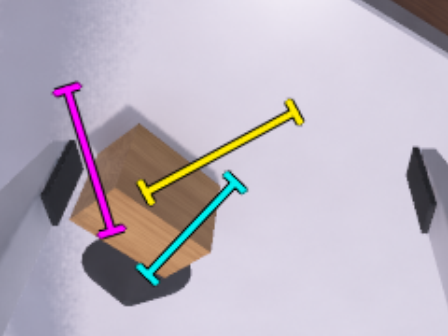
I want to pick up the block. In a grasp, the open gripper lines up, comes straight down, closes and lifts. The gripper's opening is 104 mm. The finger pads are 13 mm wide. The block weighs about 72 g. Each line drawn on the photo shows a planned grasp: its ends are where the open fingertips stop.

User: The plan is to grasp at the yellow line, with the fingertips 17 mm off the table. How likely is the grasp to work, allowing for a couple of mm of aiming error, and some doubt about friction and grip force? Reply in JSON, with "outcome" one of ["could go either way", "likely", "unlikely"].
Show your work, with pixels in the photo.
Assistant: Open fingertips: (145, 192) and (294, 112)
Way in: a finger hits the block at (122, 232).
Answer: {"outcome": "unlikely"}
